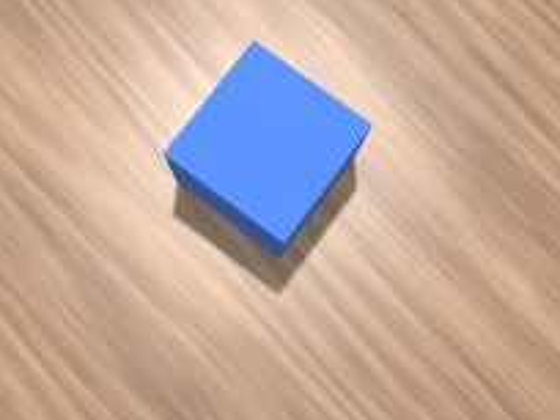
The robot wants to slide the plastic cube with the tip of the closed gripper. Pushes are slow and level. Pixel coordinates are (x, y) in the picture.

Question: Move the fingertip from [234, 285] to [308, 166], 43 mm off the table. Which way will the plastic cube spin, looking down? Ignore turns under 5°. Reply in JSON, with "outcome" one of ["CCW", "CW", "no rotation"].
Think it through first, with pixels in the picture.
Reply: In the picture, it goes mostly up.
The center of mass is at [267, 156]. Projected to the push's height, it's at [267, 145].
The push's line passes right of the center of mass.
Pushing up, right of the center of mass, turns it counterclockwise.
Answer: {"outcome": "CCW"}
